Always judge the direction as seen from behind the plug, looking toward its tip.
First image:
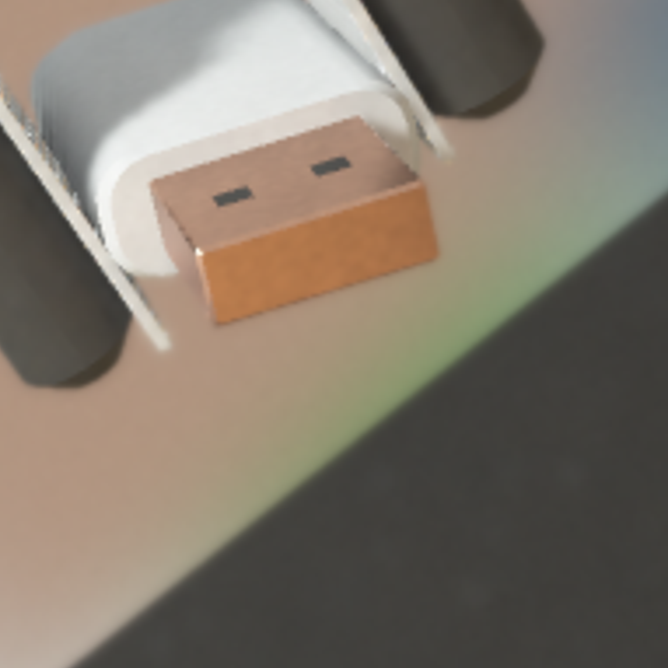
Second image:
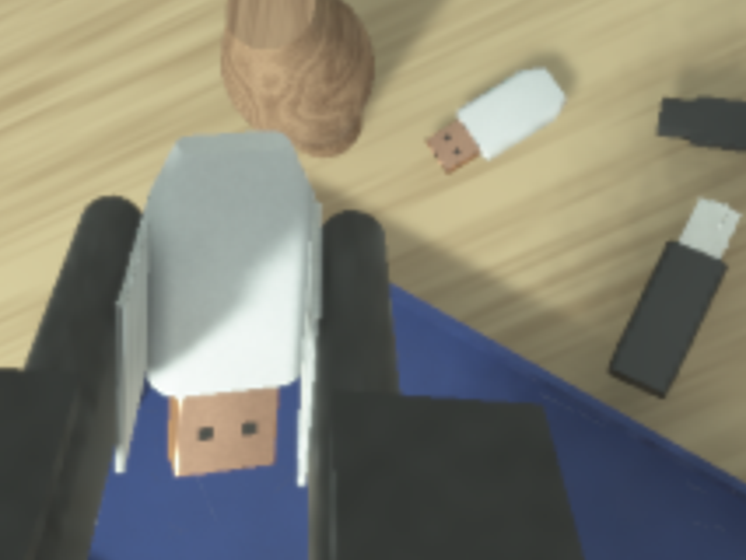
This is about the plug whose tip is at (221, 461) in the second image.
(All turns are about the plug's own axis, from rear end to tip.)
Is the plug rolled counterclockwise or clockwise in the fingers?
counterclockwise
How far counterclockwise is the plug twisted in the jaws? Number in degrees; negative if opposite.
18.5
